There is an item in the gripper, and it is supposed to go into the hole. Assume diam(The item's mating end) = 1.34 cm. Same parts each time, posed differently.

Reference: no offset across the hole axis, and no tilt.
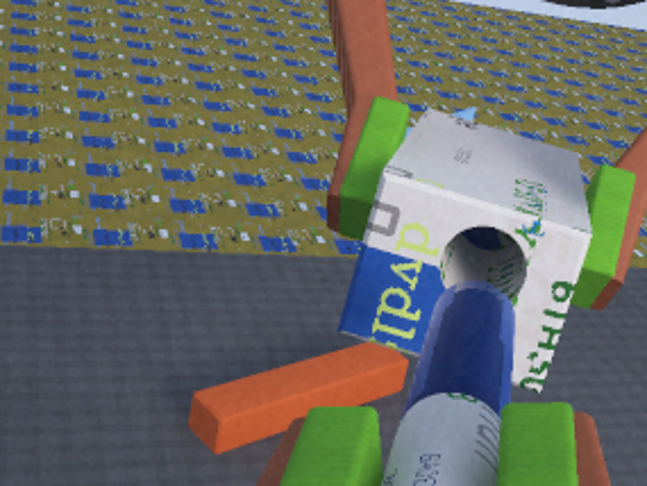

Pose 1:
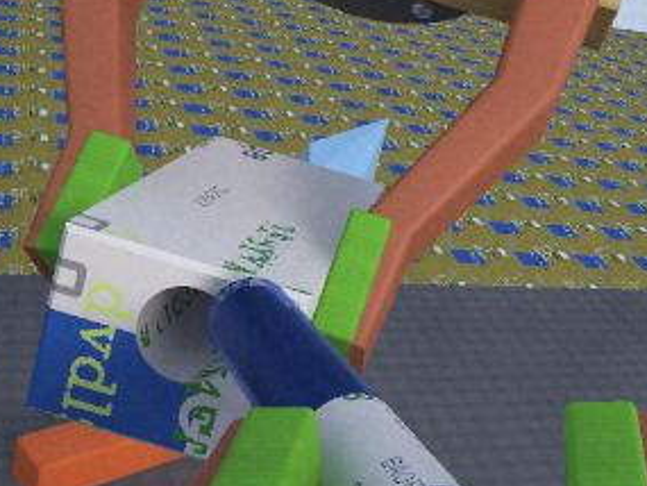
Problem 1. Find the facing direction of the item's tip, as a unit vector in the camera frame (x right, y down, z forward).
[-0.46, -0.22, 0.86]

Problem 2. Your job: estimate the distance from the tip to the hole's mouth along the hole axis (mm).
3.2 mm

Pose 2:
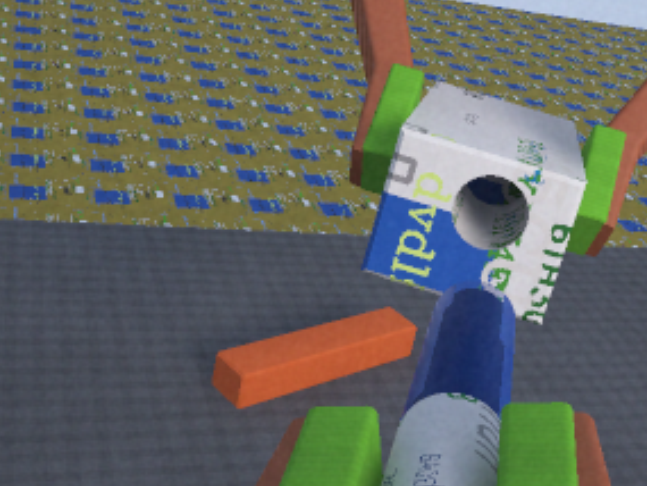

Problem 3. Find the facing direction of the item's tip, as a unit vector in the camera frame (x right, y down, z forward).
[0.06, -0.19, 0.98]

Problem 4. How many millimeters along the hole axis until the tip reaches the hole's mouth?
Unclear from nearly end-on: roughly 43 to 66 mm. A side view would settle it.

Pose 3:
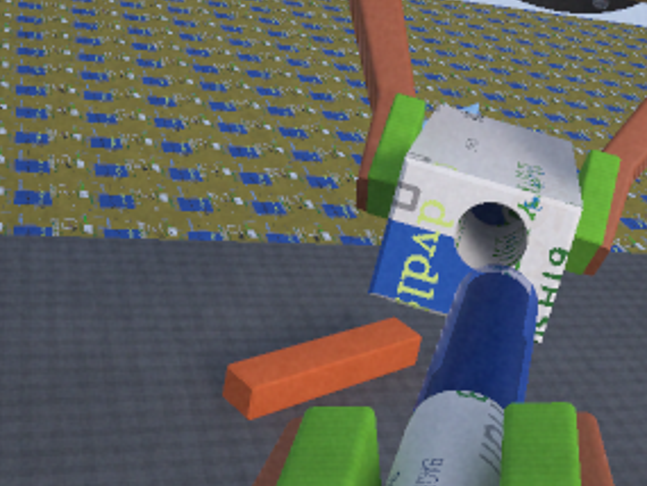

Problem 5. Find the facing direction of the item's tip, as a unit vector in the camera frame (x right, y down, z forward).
[0.11, -0.24, 0.96]

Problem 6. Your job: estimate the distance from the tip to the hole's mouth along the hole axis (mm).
62.8 mm

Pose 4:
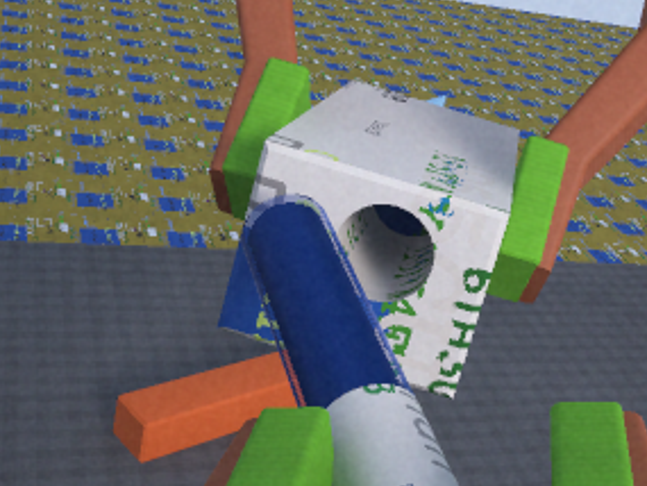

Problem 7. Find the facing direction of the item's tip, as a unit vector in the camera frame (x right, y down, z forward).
[-0.37, -0.48, 0.80]

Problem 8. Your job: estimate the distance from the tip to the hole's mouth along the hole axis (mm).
8.5 mm

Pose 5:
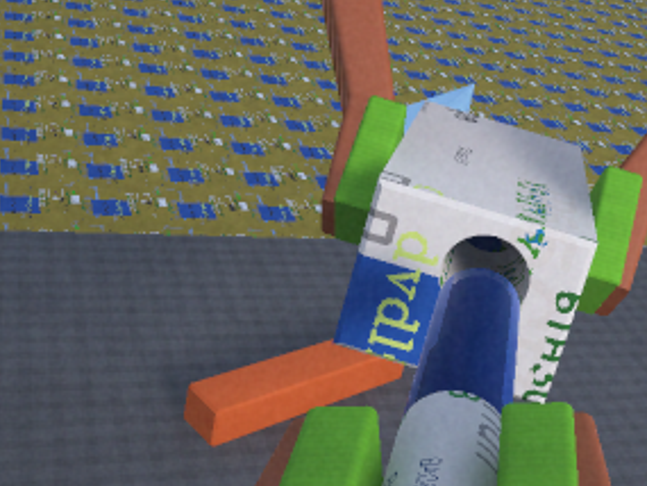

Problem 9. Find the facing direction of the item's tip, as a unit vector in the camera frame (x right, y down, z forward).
[0.07, -0.23, 0.97]

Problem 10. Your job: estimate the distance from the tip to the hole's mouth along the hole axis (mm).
19.3 mm

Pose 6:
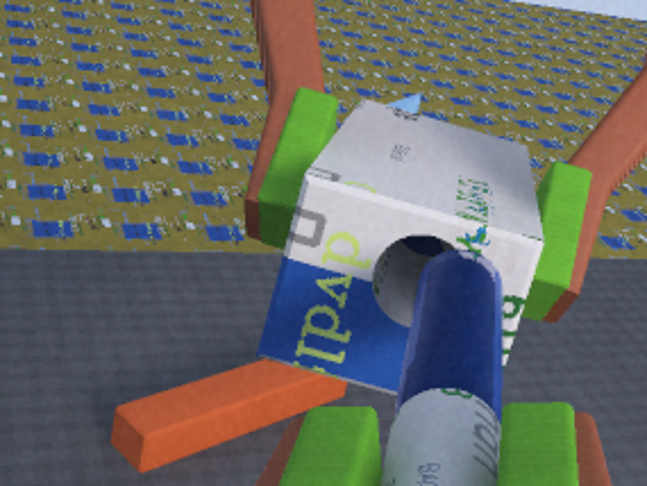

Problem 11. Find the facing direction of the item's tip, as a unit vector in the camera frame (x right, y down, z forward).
[0.02, -0.29, 0.96]

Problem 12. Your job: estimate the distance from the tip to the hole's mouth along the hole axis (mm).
4.8 mm
